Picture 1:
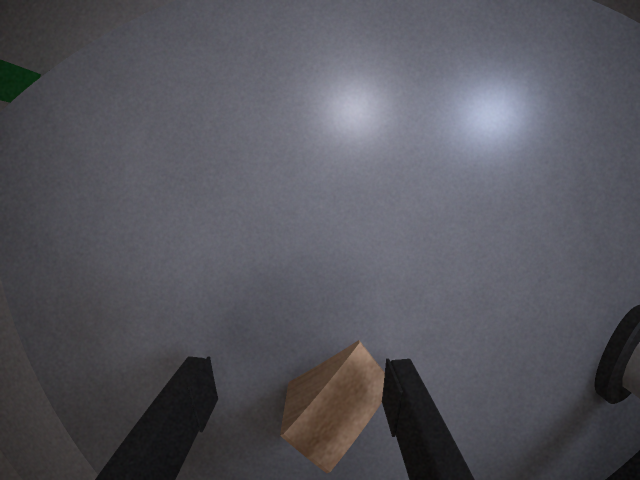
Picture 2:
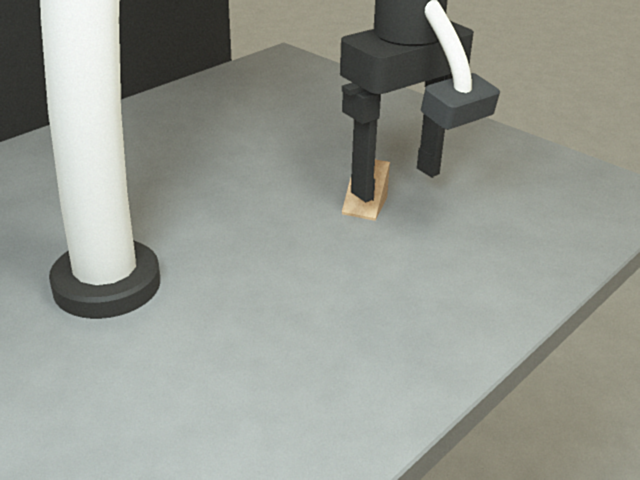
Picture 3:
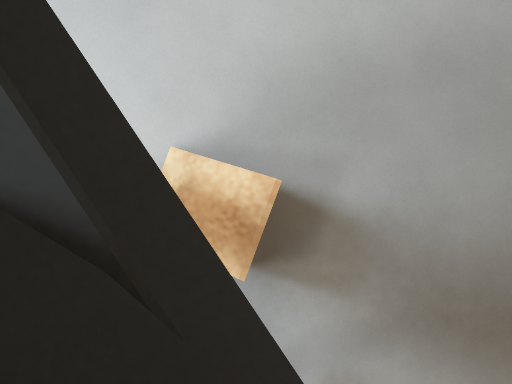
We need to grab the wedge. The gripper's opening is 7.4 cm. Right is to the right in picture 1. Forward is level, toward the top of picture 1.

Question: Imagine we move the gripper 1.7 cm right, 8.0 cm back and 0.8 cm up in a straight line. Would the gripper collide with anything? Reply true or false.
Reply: false
